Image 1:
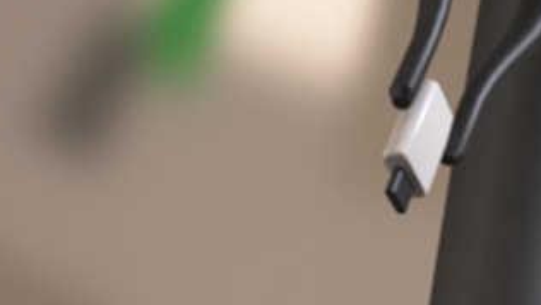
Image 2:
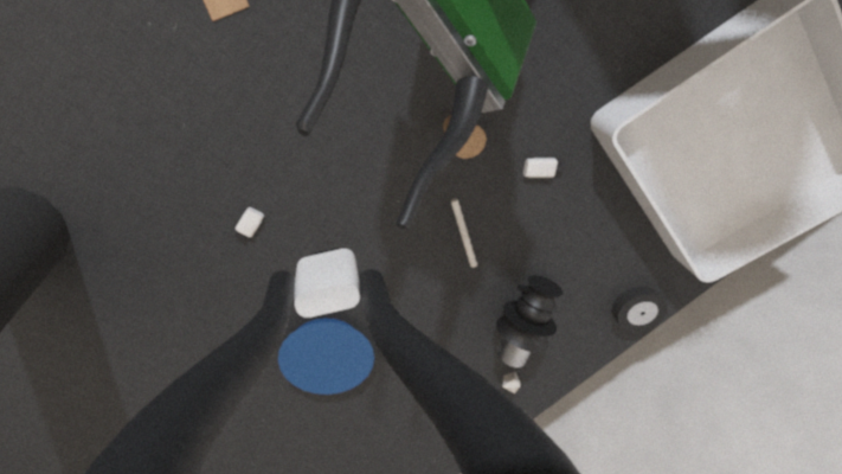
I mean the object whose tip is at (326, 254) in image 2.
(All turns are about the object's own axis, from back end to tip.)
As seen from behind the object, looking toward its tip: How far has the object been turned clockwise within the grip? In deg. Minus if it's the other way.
-12.7

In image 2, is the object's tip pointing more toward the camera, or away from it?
away

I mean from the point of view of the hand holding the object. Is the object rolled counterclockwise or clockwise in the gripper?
counterclockwise

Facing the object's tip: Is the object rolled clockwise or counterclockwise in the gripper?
clockwise

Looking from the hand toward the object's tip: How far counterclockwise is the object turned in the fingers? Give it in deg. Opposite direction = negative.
12.7
